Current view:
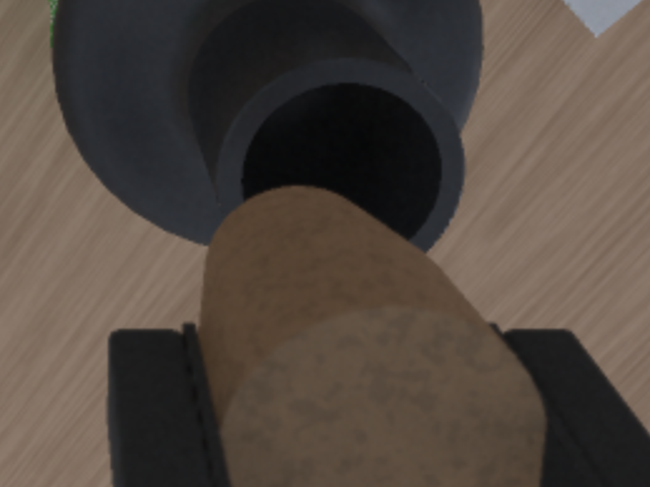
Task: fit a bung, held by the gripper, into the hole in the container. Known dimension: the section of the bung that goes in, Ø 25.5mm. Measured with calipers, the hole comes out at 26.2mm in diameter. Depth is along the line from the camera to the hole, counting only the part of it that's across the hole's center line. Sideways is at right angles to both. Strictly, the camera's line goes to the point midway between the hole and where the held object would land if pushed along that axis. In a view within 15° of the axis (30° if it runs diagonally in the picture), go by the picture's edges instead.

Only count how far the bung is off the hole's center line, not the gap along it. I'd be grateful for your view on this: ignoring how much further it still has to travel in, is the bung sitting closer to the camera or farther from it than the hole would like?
closer
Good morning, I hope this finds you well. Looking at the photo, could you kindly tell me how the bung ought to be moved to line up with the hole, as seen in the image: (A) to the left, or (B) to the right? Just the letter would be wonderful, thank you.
B
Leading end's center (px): (293, 269)
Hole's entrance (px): (341, 177)
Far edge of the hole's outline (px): (382, 258)
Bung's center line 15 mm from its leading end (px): (332, 351)
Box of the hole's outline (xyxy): [242, 83, 441, 268]
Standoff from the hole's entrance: 27.1 mm
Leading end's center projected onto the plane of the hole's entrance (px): (247, 162)
